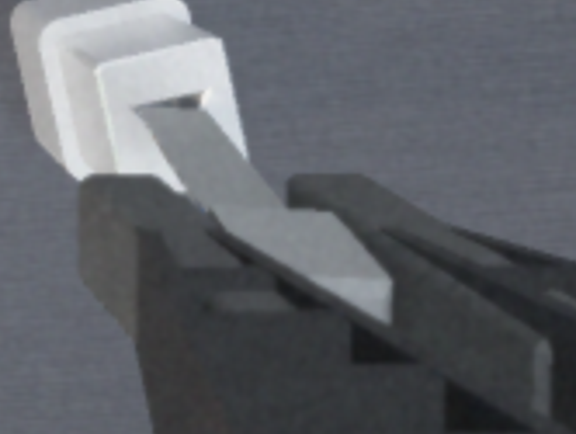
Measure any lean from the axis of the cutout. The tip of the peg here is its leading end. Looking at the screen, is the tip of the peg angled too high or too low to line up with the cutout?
Too high

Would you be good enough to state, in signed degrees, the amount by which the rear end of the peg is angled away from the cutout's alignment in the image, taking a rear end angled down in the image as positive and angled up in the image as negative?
+6°

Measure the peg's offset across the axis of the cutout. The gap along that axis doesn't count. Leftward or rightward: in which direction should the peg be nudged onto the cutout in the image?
Rightward

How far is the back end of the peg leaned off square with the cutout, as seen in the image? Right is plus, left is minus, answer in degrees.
-8°

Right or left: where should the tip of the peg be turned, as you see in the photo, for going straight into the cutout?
left

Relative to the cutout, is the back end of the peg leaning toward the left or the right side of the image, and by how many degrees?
Toward the left side, 8 degrees

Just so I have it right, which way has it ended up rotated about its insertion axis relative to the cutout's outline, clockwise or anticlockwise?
Clockwise
